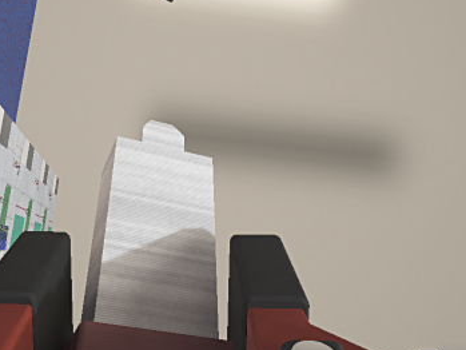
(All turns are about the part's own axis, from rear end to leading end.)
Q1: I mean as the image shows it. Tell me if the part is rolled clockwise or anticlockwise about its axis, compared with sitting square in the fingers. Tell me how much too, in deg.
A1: Clockwise, 20°
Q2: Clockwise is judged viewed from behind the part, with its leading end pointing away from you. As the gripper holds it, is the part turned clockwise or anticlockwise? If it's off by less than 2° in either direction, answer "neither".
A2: Clockwise
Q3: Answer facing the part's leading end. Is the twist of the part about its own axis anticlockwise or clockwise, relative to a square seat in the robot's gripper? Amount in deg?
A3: Anticlockwise, 20°
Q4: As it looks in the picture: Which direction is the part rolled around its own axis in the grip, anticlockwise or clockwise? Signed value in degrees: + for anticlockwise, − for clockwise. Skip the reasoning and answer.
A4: -20
